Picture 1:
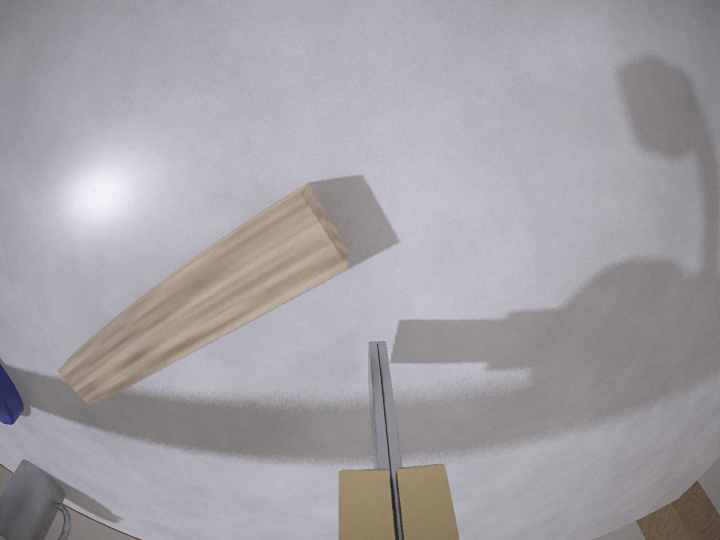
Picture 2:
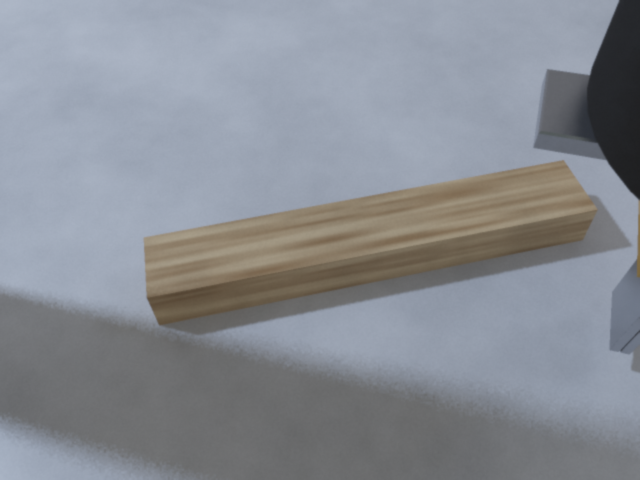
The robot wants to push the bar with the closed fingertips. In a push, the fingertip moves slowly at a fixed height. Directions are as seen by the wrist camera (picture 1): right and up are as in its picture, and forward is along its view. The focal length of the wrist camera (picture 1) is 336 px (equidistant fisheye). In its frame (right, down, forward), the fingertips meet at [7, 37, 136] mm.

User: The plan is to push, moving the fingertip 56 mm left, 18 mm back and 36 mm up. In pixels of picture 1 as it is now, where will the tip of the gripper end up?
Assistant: [225, 273]

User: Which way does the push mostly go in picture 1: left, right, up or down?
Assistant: left

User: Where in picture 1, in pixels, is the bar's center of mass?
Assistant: [159, 325]

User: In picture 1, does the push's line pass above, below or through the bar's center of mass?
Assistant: Above it

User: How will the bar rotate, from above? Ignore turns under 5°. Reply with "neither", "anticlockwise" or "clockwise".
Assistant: anticlockwise
